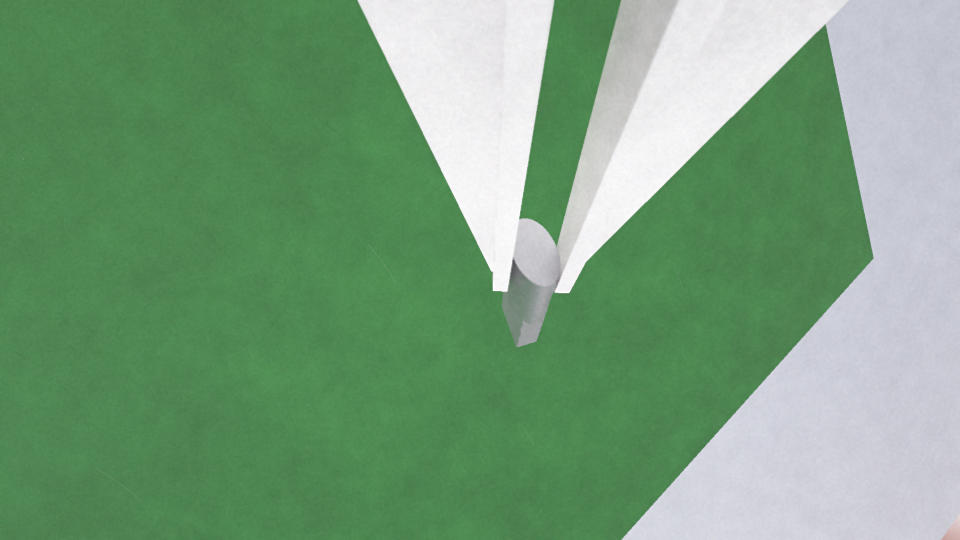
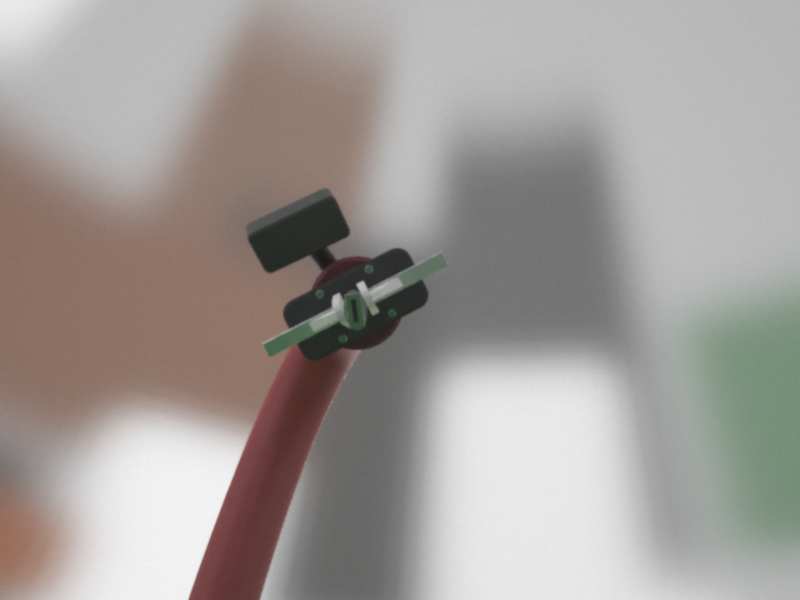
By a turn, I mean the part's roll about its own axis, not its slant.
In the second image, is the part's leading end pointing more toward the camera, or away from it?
toward
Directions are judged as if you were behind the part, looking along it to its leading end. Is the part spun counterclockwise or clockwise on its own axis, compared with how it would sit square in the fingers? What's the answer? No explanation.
counterclockwise
